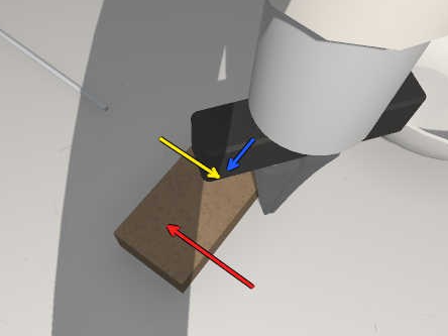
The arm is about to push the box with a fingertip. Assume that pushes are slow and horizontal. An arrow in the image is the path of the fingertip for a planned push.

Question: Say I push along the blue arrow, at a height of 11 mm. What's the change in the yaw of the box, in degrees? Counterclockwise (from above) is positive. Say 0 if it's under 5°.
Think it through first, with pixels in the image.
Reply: The push goes from (253, 139) to (229, 168).
In the image, it goes mostly down.
The center of mass is at (198, 204).
The push's line passes through the center of mass.
Pushing down, through the center of mass, slides it with almost no turn.
Answer: 0
